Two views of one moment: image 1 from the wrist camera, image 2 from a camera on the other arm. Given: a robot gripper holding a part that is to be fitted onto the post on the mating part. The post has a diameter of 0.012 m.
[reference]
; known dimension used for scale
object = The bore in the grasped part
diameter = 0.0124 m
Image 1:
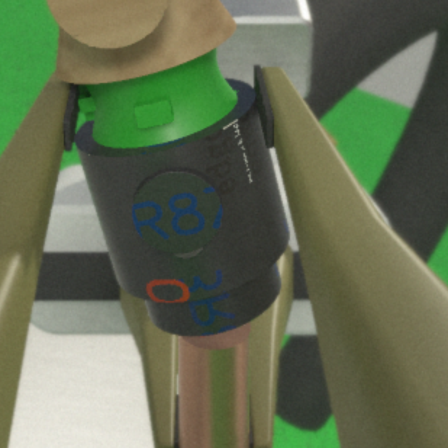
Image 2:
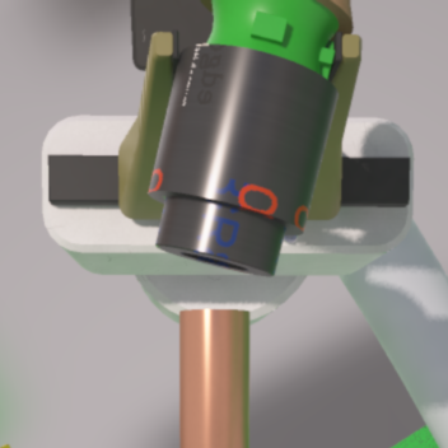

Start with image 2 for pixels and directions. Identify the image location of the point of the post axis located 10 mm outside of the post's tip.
[214, 251]

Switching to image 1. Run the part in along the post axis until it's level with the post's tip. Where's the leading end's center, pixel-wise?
[215, 344]

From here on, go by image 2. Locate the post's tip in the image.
[214, 311]

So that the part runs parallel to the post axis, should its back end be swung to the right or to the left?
left

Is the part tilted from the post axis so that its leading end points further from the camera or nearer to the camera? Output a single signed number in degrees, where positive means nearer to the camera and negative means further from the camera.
-3

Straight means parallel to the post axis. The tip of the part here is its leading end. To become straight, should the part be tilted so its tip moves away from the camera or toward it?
It should be tilted so its tip moves toward the camera.

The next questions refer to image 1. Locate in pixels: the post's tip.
[214, 326]

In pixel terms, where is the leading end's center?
[215, 296]

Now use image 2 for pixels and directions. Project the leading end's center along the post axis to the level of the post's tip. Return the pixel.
[214, 313]

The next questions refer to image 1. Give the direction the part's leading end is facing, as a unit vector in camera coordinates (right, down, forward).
[0.25, 0.92, 0.30]

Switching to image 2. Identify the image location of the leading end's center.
[214, 261]

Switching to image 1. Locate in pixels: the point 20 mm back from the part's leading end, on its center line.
[183, 182]

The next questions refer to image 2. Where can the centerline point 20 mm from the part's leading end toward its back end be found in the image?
[242, 145]

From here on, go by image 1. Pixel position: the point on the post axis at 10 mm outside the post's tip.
[214, 274]

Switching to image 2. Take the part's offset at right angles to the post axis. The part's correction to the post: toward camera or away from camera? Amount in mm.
Toward camera, 5 mm.

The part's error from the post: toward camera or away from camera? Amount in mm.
Away from camera, 5 mm.
